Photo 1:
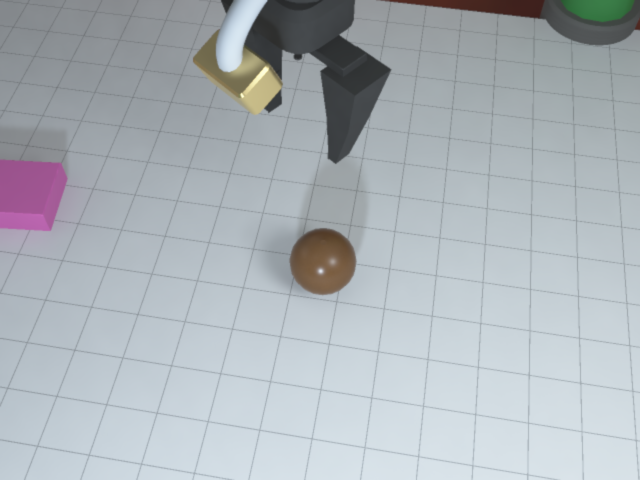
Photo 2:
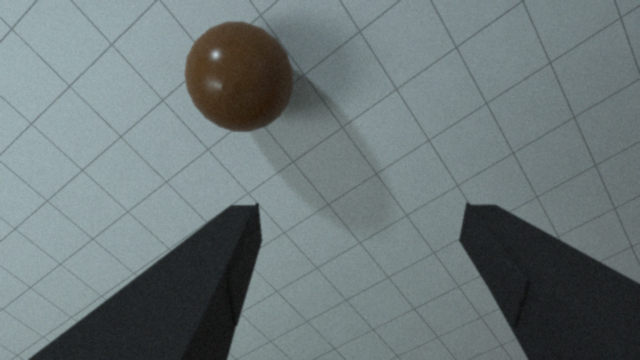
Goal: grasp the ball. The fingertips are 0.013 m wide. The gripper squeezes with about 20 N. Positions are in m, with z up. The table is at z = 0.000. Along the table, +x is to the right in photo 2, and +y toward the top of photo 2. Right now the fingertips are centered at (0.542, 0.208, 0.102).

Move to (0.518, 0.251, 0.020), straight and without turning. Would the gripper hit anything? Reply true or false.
true

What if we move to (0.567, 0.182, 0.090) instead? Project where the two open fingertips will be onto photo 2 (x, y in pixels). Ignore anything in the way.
(342, 268) and (509, 268)

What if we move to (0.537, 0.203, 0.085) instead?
(256, 209) and (427, 208)

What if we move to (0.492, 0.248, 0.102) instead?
(46, 79) and (283, 77)

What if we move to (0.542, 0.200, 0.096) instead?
(265, 236) and (451, 236)

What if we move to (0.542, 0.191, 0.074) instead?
(276, 221) and (427, 221)

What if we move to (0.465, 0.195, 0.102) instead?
(17, 257) and (203, 257)
